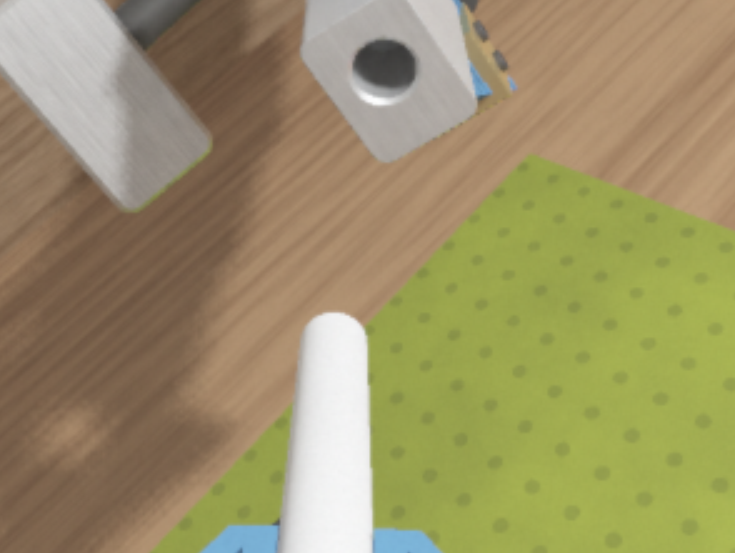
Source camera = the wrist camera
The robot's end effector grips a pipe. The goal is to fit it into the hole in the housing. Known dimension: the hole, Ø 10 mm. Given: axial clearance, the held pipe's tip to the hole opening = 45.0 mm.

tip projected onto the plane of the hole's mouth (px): (339,170)
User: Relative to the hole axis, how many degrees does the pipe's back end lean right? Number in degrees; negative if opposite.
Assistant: 0.5
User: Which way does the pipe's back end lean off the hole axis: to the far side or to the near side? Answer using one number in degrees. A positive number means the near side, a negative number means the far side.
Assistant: 13.9
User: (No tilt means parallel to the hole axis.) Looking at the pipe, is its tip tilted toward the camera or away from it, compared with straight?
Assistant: away
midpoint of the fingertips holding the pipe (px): (325,547)
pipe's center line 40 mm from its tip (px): (326,525)
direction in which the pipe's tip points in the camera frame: [-0.02, -0.22, 0.97]
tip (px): (333,343)
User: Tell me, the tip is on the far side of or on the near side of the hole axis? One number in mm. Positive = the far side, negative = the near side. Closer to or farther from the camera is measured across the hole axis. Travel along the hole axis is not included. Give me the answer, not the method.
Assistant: 17.4
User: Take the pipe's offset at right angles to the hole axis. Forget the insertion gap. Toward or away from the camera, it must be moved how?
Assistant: Toward the camera
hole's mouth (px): (384,71)
